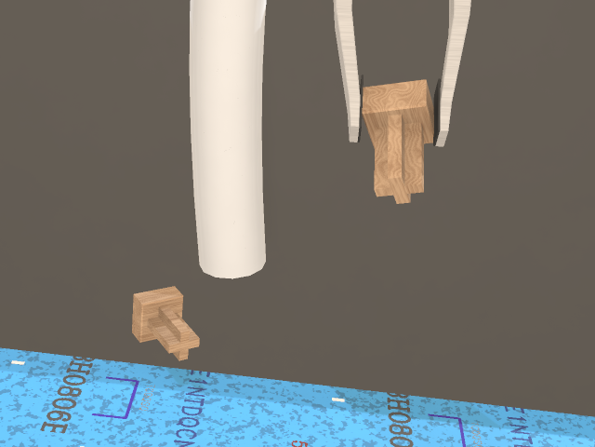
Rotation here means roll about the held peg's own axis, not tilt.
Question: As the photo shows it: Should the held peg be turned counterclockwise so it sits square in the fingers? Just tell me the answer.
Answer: No
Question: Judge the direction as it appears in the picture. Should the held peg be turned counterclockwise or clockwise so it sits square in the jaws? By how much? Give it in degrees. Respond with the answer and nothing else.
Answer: Clockwise, 16°
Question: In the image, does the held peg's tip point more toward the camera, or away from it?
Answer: Toward
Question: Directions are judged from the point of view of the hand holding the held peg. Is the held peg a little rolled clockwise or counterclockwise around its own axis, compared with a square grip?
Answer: Clockwise
